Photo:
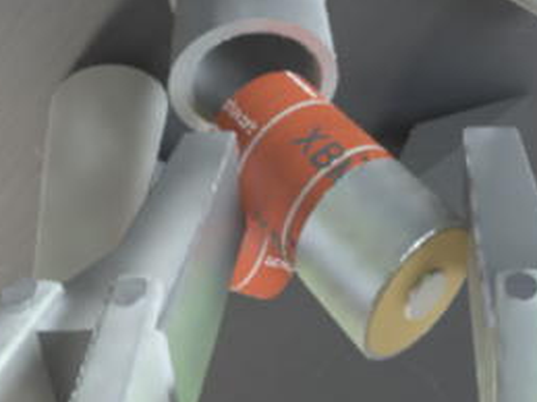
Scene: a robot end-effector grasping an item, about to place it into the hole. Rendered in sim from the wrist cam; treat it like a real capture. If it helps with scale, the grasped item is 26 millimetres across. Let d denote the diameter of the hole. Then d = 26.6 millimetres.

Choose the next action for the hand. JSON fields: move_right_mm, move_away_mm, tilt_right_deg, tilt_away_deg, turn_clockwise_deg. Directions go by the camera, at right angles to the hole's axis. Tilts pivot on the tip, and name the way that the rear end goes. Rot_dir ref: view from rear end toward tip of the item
{"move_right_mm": -0.5, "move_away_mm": -5.8, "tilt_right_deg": -29, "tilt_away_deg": 4, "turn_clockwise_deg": 0}
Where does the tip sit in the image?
[260, 125]
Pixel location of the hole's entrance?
[255, 84]
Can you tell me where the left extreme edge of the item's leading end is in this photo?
[204, 154]
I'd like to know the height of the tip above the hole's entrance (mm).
6 mm
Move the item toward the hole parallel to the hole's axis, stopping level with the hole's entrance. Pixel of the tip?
[259, 104]
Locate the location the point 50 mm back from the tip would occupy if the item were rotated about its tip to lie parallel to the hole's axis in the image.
[275, 370]
